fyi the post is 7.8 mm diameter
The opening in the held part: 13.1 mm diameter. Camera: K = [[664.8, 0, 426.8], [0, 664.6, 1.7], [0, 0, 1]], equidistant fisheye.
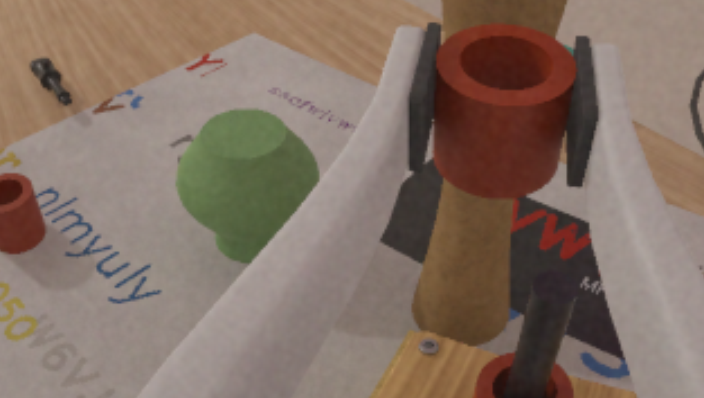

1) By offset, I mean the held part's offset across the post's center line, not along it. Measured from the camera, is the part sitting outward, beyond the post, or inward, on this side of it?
Outward
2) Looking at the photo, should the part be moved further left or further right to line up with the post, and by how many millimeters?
Further right, 13.8 mm
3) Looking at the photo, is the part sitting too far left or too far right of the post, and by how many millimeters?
Too far left, 13.8 mm
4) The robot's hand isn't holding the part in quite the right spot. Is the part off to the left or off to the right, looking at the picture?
It's off to the left.
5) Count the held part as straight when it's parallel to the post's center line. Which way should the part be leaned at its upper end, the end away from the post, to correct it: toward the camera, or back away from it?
Back away from it
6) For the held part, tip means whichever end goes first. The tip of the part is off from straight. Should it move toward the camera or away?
toward
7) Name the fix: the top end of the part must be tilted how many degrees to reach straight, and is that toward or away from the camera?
7 degrees away from the camera
